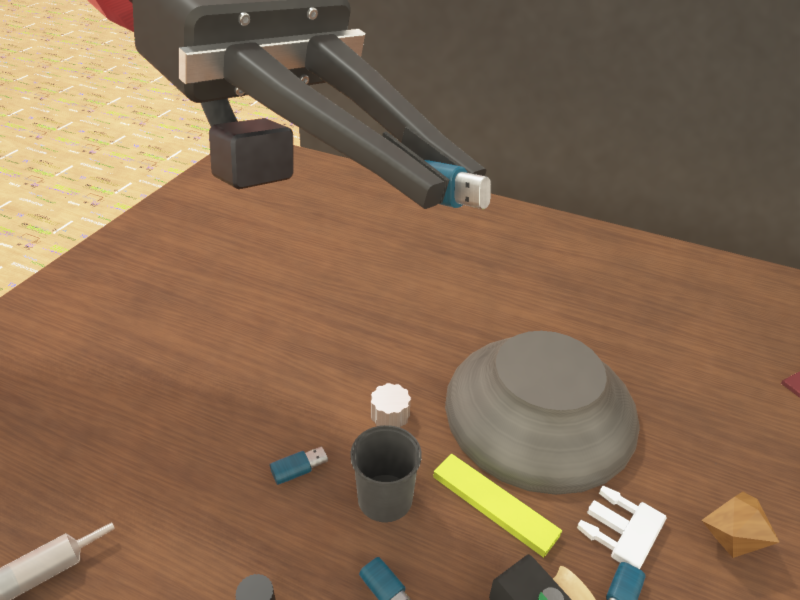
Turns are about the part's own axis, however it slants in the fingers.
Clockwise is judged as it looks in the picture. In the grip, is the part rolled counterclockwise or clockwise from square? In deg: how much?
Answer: 3° clockwise
